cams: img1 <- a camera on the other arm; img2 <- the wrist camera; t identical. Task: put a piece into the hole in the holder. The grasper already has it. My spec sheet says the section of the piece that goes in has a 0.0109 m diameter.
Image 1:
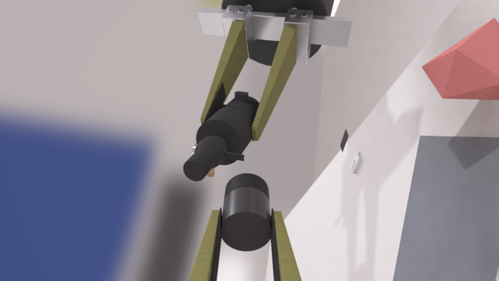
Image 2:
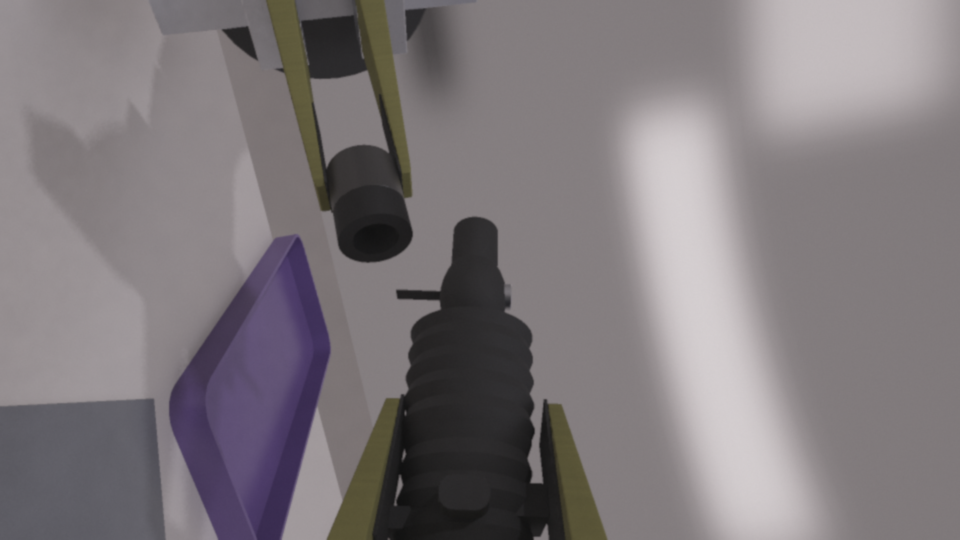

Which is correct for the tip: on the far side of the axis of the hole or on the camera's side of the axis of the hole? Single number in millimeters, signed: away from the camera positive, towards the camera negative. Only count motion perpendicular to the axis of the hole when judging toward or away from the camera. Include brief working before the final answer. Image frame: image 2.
Image 2: tip at (475, 230), hole at (376, 239)
Image 1: tip at (193, 171), hole at (246, 191)
Let g be the gap along the axis, d the offset away from image 2's camera, and s the offset to the right in image 2
s ≈ 24.3 mm
In image 2 it looks 2.7 mm out along the axis: 0.77 g + 0.63 d - 0.07 s = 2.7
In image 1 it looks 8.5 mm out along the axis: 0.58 g - 0.8 d + 0.11 s = 8.5
Solving: g = 7.3 mm, d = -2.0 mm
So: -2.0
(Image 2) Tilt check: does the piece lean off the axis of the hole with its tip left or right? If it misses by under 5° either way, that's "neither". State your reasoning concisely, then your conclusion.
Tip at (475, 230)
50 mm back along its center line: (467, 428)
If it were straight, that would be at (540, 420)
The difference has a component of 72.4 px left
At about 5.09 px/mm, that's 72.4 / 5.09 = 14.2 mm
Its rear end leans asin(14.2 / 50) = 16° that way, so its tip points right
So: right
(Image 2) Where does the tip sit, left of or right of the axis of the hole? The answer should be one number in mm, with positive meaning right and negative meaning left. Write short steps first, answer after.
Tip at (475, 230), hole at (376, 239)
Gap along the axis ≈ 7.1 mm
Pushed straight in, it lands at (468, 209)
Its miss has a component of 97.2 px right
Scale that way ≈ 4.01 px/mm
Offset = 97.2 / 4.01 = 24.2 mm
So: 24.2
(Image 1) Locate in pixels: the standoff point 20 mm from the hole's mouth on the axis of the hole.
(247, 167)
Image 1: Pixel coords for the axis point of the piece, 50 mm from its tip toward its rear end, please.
(231, 128)
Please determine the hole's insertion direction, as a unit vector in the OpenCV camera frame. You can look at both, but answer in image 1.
[0.00, 0.44, -0.90]
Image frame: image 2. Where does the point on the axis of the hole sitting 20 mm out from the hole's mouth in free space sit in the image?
(390, 304)
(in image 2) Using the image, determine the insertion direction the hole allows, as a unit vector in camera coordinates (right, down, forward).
[-0.26, -0.78, 0.57]
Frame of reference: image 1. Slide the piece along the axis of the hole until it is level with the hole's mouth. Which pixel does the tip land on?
(190, 180)
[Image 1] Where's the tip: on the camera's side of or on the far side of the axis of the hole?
camera's side
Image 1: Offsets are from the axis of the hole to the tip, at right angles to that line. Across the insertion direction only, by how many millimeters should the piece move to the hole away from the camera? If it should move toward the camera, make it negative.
+1.7 mm
